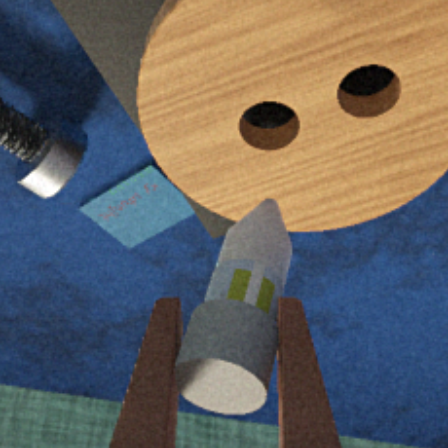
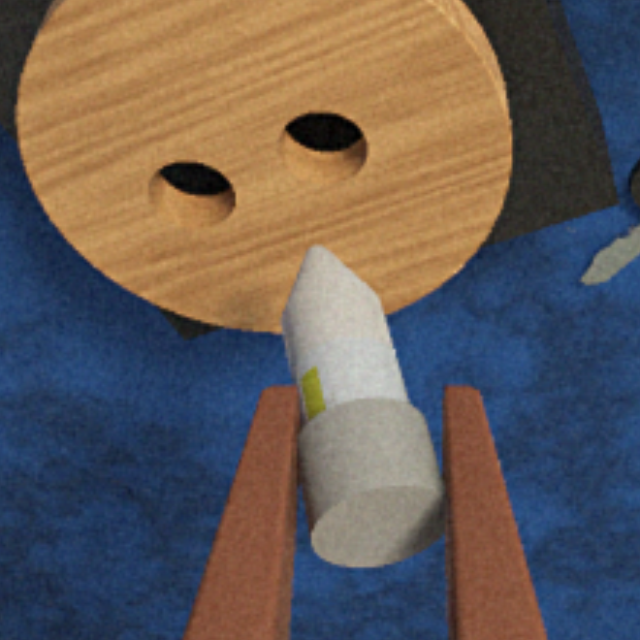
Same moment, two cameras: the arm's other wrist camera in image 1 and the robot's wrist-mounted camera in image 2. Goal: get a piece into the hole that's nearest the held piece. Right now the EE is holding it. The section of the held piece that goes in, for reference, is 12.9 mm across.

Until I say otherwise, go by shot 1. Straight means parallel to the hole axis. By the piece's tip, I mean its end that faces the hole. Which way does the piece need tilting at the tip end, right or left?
Left
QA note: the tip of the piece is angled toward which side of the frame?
Right
